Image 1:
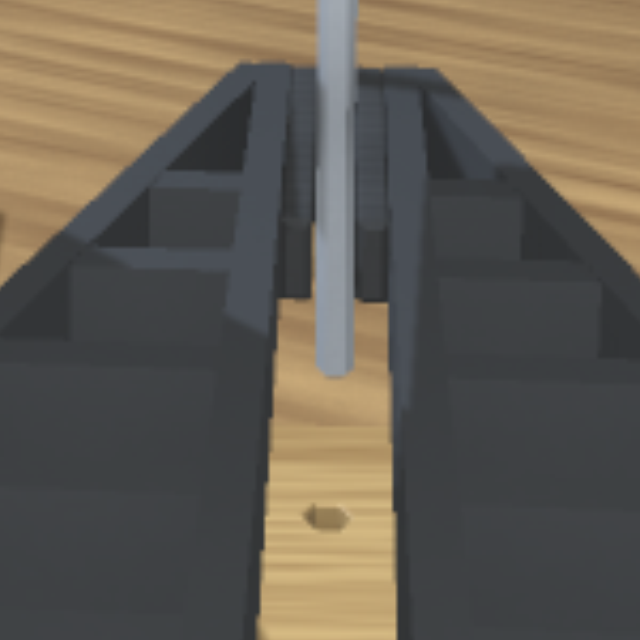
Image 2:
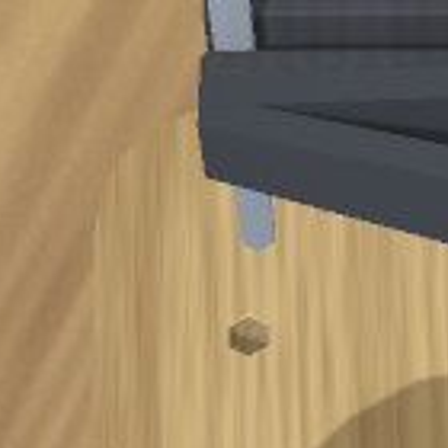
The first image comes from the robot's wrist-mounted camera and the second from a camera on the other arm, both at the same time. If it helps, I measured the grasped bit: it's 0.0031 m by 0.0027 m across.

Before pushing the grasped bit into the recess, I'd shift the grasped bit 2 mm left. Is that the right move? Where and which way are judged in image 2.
Not yet. Roll the grasped bit 2 deg counterclockwise, as seen from its top. Then make that move, and push it straight in.
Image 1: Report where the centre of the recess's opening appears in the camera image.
(327, 516)
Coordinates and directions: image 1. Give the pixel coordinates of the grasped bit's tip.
(334, 369)
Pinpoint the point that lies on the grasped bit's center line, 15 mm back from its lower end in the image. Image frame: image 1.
(336, 193)
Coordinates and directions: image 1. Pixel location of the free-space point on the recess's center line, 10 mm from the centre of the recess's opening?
(330, 404)
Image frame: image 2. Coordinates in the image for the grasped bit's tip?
(258, 236)
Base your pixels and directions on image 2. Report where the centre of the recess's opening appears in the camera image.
(248, 334)
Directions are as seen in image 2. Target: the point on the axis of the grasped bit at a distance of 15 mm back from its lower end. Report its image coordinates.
(243, 119)
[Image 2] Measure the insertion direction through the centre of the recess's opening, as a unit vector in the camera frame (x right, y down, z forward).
[0.04, 0.34, 0.94]
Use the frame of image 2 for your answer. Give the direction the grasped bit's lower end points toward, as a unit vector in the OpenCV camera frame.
[0.04, 0.33, 0.94]
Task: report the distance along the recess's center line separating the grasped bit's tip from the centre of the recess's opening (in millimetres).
14
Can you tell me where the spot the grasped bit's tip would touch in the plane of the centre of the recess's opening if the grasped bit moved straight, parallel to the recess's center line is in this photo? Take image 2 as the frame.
(270, 330)
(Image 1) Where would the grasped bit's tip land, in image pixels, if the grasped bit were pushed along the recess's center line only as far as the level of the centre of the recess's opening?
(331, 530)
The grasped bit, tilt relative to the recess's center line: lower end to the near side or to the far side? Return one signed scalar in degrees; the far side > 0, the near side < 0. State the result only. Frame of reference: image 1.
0
